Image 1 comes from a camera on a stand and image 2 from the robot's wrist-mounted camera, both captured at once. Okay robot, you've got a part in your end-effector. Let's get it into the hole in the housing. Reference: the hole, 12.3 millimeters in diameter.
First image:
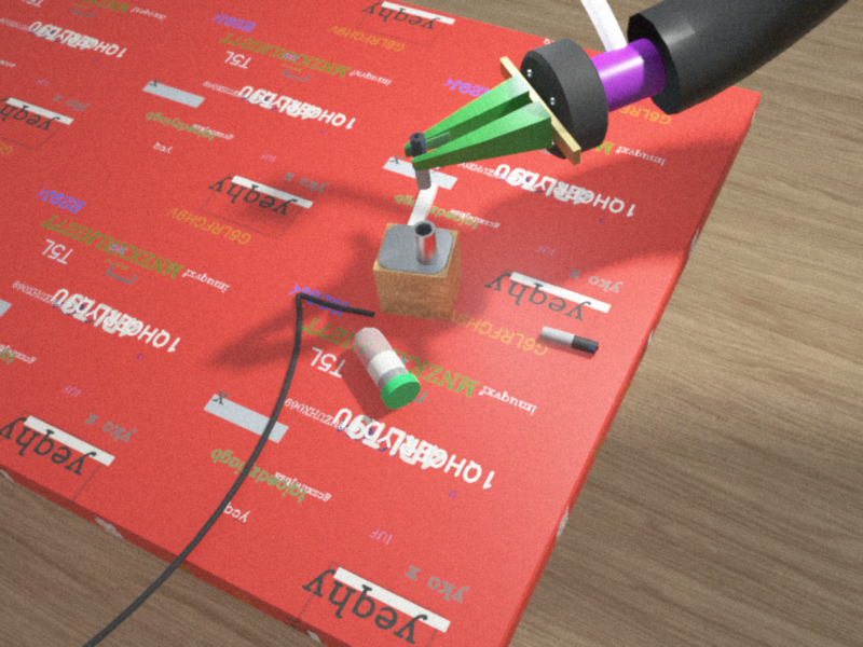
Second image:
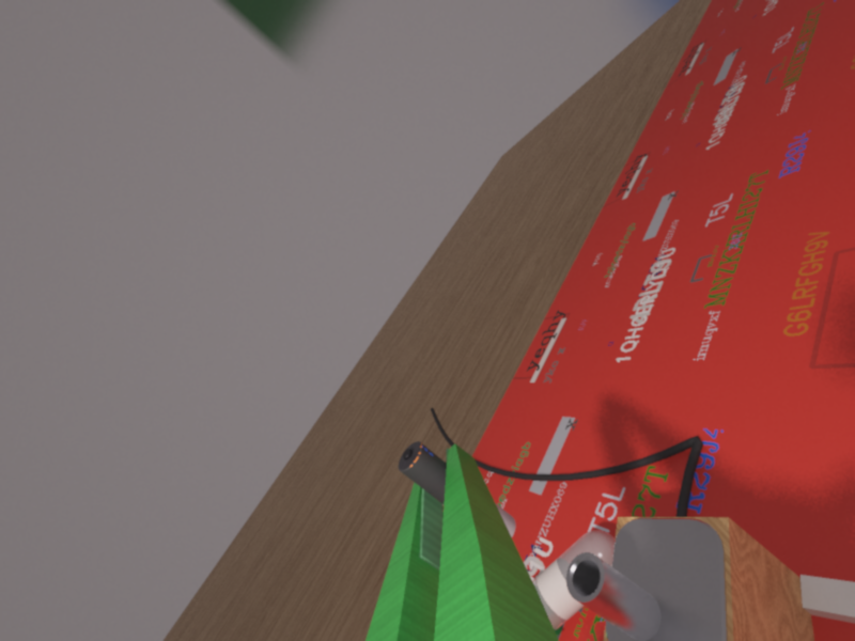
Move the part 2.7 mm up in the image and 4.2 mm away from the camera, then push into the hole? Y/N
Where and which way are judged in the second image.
No. Tilt the part's tail end 3° down in the image and 2° away from the camera, pivoting on its tip. Then make that move, and slide it straight in.
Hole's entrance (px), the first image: x=423, y=228
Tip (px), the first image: x=424, y=185
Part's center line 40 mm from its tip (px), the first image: x=417, y=141
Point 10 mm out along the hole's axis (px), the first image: x=422, y=219
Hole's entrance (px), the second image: x=584, y=576
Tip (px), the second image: x=504, y=530
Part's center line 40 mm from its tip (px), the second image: x=418, y=462
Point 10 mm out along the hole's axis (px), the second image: x=566, y=563
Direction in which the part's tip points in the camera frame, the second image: [0.71, 0.66, 0.26]
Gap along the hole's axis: 42.8 mm
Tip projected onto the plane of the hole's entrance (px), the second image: x=589, y=589
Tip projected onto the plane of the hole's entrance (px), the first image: x=429, y=226
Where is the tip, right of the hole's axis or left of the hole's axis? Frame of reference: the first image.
Right
